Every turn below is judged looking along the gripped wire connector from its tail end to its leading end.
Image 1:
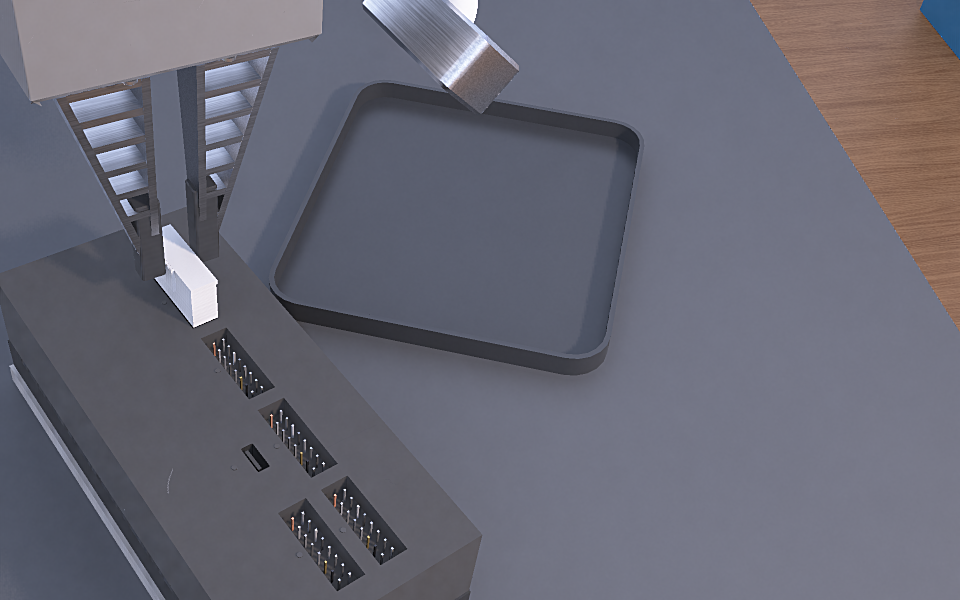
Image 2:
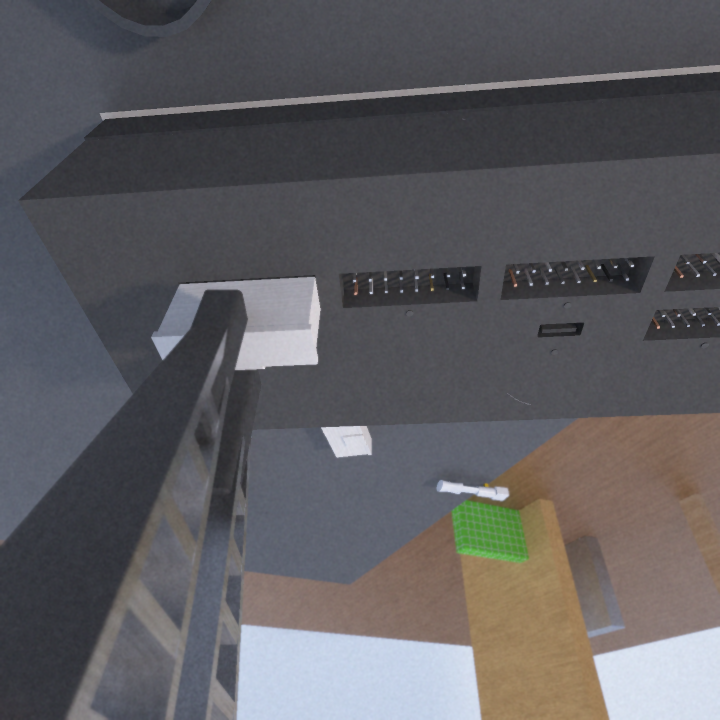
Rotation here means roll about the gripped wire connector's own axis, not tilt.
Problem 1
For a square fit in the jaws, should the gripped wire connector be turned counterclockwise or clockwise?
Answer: Clockwise

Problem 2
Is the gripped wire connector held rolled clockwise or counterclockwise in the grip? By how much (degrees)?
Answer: 4.3 deg counterclockwise
